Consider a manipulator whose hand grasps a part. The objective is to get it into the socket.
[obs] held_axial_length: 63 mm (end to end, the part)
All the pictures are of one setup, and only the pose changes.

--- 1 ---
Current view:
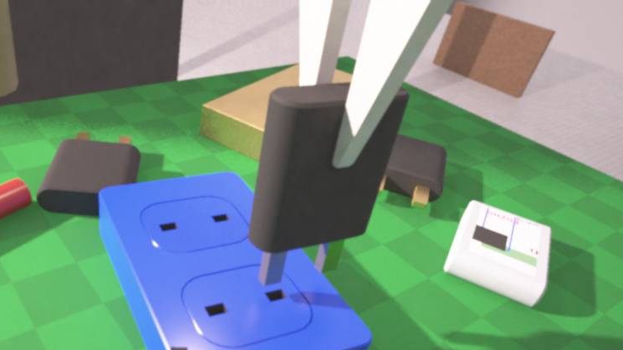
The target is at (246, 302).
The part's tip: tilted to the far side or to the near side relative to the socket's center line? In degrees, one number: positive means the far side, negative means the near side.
-3
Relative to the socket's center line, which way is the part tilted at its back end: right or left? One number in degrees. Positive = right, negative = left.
-2
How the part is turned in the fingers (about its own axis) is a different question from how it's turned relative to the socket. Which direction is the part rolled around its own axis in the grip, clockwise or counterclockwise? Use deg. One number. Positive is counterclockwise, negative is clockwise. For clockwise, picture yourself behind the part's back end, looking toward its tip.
0
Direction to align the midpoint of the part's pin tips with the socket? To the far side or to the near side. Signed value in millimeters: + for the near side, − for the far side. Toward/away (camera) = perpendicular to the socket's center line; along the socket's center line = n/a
14.0

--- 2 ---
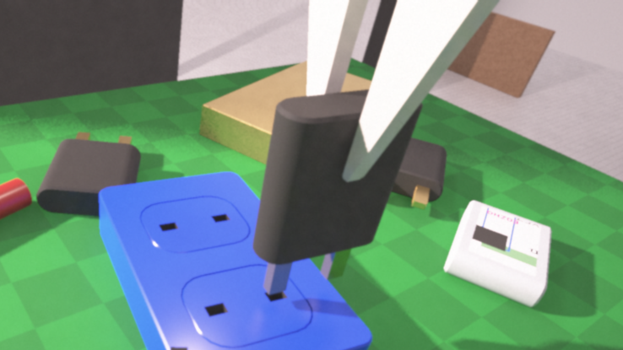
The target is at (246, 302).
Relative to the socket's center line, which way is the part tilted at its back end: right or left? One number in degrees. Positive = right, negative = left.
-2
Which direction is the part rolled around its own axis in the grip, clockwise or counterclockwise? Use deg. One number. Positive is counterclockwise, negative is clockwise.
-4
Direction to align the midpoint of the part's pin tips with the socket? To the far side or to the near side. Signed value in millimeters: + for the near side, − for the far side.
11.5

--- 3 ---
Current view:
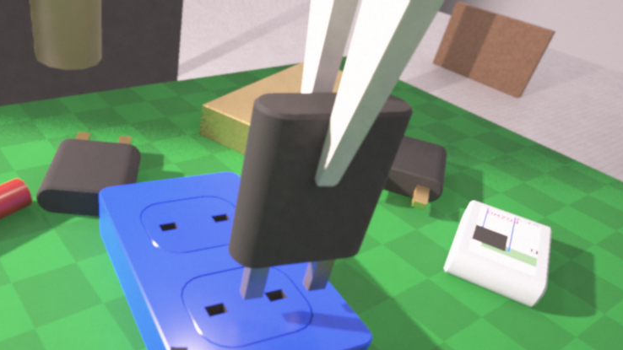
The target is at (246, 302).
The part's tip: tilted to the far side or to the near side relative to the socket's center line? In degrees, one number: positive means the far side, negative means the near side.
-1
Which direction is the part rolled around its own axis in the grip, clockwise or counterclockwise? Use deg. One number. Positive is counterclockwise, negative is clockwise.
9

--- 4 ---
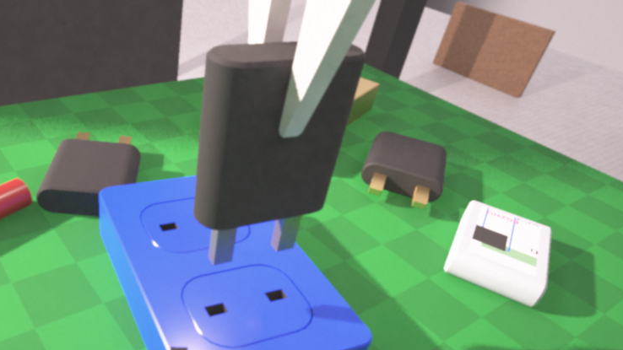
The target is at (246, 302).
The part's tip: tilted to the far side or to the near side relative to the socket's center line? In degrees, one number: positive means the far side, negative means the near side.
0
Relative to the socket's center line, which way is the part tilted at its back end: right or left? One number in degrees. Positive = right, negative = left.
-1
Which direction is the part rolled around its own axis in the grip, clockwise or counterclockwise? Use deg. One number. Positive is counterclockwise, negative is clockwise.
0
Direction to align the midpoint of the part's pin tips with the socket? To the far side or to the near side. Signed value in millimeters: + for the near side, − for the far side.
5.5

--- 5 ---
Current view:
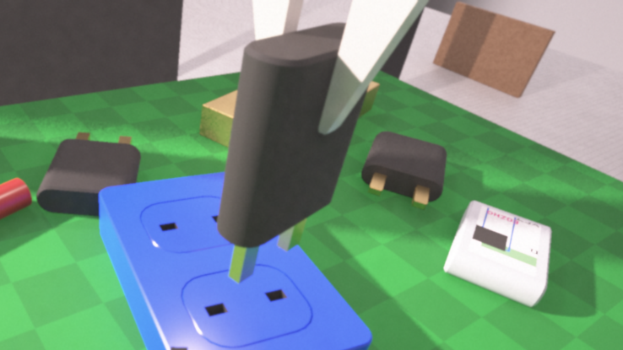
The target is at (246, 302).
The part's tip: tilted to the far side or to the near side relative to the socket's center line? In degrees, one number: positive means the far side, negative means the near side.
0
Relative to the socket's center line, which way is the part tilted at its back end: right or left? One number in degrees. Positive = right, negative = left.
0
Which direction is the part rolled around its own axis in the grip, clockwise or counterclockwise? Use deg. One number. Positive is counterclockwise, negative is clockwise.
-1
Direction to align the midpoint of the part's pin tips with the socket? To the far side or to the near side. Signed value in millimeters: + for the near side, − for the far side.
-3.5
